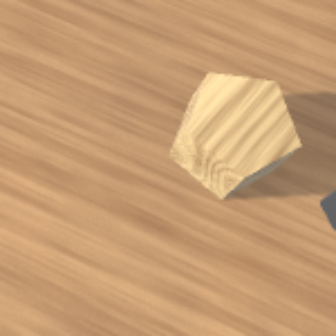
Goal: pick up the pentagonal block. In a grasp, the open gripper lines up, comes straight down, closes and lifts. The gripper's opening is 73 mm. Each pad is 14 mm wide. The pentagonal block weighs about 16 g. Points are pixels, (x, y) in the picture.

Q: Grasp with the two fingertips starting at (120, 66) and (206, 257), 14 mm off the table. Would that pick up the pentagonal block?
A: No.
